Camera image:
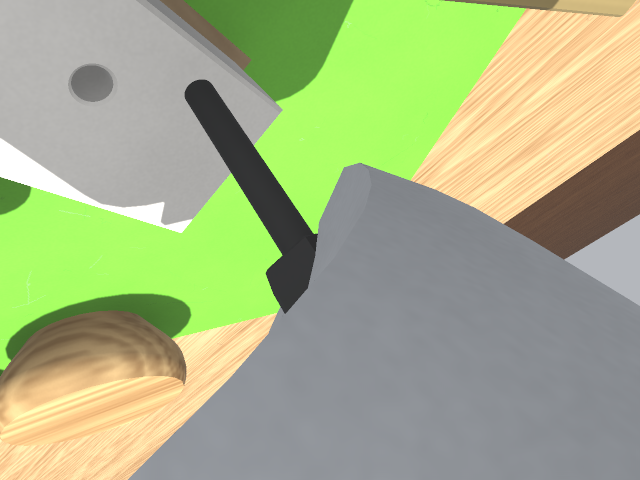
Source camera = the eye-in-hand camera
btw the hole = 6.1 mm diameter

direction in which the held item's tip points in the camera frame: [-0.52, -0.74, 0.43]
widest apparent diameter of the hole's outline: 42 px
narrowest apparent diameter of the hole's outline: 36 px
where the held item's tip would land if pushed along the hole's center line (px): (181, 71)
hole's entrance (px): (93, 85)

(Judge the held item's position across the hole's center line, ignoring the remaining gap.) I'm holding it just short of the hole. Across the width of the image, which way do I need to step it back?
To the left.
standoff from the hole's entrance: 7.4 mm

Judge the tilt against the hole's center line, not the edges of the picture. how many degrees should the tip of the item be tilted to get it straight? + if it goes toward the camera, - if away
-5.9°

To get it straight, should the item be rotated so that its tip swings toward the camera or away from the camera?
Away from the camera
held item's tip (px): (199, 92)

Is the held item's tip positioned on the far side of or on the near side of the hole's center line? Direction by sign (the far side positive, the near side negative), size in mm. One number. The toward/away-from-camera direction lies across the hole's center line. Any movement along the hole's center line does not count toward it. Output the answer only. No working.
6.1

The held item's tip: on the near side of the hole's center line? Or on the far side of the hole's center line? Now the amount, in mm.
far side, 6.1 mm
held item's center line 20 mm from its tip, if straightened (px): (259, 162)
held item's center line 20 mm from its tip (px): (254, 177)
